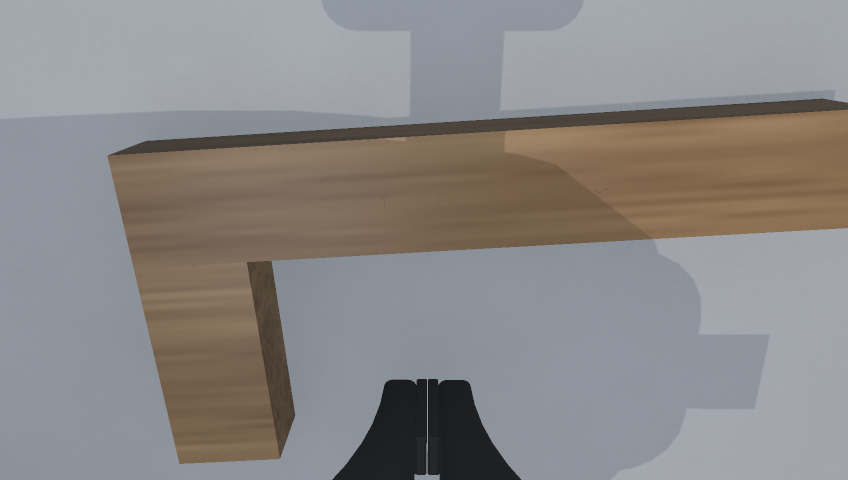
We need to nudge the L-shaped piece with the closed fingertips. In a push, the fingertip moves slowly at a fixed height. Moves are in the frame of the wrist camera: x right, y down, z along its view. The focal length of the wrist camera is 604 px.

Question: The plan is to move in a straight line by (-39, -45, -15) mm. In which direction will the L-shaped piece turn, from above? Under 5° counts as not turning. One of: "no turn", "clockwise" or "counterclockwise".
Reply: clockwise

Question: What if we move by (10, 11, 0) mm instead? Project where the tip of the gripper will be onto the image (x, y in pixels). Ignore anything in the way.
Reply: (474, 444)
